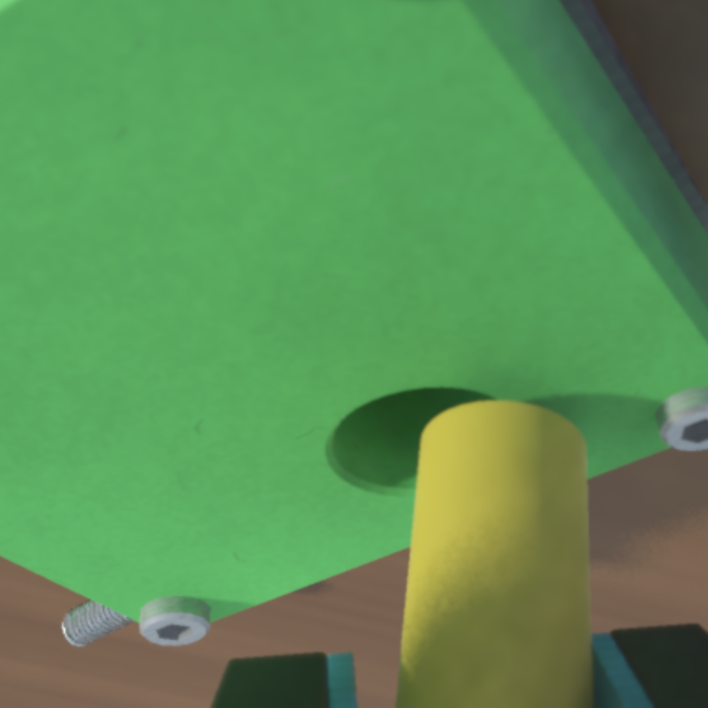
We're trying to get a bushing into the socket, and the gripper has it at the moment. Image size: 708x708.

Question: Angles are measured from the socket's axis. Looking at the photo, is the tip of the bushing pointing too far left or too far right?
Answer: It's pointing too far right.
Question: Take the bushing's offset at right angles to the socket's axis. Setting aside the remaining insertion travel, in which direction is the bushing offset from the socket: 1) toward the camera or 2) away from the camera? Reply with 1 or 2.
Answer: 1
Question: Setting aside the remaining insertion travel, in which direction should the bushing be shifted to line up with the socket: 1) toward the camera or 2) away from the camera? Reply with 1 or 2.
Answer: 2
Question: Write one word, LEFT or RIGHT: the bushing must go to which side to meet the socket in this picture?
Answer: LEFT
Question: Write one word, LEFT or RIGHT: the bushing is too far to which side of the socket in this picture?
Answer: RIGHT
